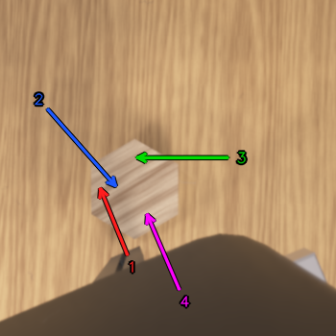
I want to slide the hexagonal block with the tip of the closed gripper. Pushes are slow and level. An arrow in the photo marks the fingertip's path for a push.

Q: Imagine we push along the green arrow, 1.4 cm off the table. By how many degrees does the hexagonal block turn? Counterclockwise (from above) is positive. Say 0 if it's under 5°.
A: 37

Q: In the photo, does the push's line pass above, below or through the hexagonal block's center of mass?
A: Above it

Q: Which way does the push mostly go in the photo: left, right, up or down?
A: left

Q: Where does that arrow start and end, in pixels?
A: From (227, 157) to (137, 157)
